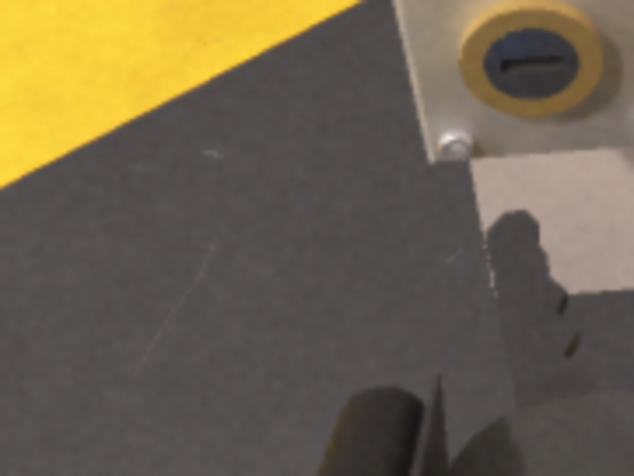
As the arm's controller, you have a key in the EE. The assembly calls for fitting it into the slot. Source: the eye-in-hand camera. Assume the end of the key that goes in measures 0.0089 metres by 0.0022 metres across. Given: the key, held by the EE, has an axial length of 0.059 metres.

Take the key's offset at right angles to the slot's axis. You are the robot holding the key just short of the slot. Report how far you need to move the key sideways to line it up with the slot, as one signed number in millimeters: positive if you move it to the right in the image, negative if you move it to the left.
+2.4 mm
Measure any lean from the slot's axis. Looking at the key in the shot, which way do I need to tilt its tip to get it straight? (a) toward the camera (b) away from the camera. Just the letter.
a
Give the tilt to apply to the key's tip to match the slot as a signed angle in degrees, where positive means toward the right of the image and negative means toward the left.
+9°
